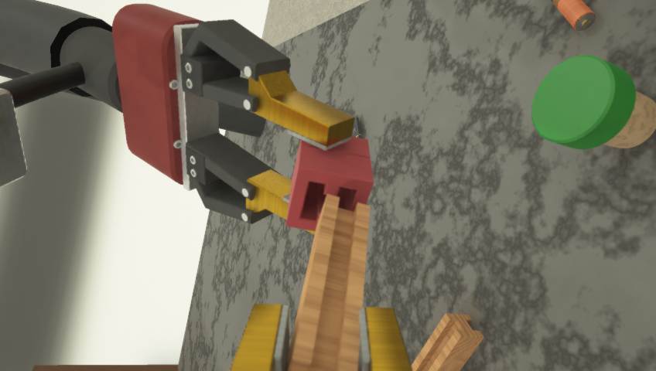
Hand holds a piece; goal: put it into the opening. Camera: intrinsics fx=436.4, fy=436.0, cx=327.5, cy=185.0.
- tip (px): (342, 215)
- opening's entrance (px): (328, 205)
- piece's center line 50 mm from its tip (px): (327, 315)
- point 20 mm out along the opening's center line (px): (327, 238)
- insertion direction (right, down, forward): [0.01, -0.58, 0.82]
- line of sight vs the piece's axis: 40 degrees
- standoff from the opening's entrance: 3.2 mm
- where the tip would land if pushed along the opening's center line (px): (342, 210)
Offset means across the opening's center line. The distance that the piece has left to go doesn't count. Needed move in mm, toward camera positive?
2.8 mm
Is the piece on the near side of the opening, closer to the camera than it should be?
No
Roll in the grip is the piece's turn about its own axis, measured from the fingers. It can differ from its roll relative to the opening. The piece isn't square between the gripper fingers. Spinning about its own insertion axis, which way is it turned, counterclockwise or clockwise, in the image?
clockwise
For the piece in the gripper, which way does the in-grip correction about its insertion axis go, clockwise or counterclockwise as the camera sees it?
counterclockwise
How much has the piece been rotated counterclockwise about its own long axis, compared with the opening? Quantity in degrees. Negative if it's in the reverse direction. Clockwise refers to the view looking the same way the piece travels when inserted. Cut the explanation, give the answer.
-2
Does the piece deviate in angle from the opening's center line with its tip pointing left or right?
right
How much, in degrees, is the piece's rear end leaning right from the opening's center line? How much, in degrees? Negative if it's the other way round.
-7
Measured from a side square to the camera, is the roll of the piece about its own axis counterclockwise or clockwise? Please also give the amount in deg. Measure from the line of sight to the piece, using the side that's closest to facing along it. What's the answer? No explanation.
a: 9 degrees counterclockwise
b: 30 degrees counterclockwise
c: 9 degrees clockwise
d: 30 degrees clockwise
c
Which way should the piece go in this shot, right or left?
It should go left.
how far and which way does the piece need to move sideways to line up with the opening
6.0 mm left
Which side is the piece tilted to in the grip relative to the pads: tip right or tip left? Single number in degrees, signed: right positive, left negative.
6
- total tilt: 7 degrees
